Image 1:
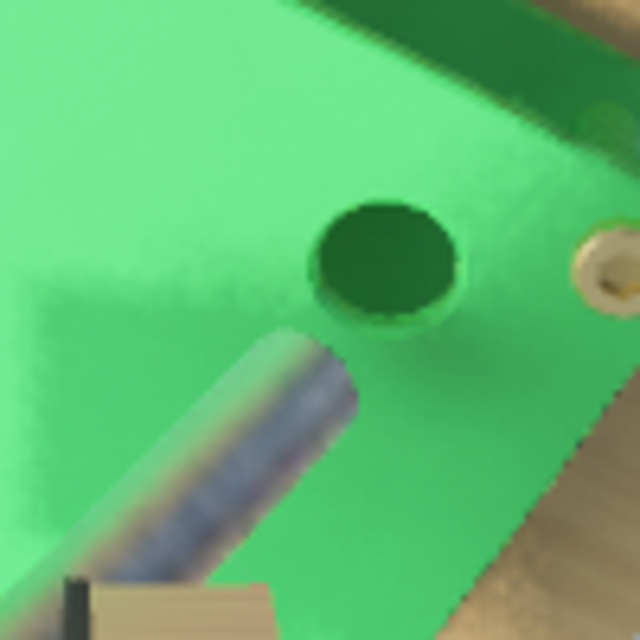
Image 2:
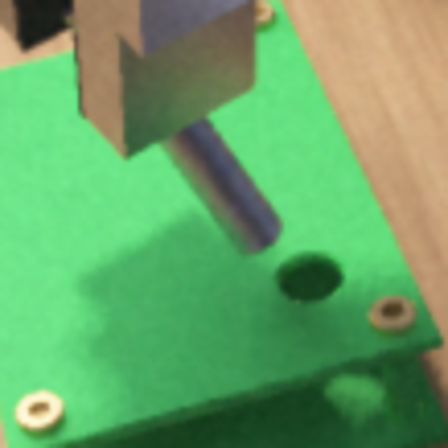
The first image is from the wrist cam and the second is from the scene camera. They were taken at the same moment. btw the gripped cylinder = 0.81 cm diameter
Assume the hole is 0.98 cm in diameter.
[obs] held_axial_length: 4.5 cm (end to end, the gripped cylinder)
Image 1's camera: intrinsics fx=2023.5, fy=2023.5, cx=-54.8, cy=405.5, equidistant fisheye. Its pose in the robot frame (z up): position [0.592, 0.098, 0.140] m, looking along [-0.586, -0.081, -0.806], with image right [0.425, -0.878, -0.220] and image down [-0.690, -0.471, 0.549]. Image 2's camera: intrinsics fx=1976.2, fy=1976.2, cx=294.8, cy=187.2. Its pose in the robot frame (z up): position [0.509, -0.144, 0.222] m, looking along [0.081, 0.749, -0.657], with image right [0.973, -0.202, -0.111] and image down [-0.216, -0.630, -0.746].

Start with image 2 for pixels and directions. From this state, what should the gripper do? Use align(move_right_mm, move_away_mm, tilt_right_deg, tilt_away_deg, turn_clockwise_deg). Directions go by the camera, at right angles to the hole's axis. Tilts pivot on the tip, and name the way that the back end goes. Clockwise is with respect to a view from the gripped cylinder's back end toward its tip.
align(5.9, -1.2, 25, -19, 0)
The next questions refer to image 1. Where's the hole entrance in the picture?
(387, 269)
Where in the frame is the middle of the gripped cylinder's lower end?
(314, 374)
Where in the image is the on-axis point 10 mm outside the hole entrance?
(381, 347)
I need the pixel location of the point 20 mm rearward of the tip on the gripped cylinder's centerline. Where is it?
(129, 564)
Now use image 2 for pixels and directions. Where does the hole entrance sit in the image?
(311, 275)
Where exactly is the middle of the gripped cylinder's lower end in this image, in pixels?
(264, 241)
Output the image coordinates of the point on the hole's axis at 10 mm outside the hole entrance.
(303, 225)
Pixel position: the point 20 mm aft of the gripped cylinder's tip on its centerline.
(186, 135)
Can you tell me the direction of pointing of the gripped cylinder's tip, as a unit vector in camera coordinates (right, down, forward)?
[0.55, 0.76, 0.34]
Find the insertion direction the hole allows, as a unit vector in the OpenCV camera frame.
[0.11, 0.75, 0.66]
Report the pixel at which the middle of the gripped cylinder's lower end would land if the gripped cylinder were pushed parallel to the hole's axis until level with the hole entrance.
(270, 276)
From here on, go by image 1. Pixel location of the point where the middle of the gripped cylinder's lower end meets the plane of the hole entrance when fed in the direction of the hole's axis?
(321, 318)
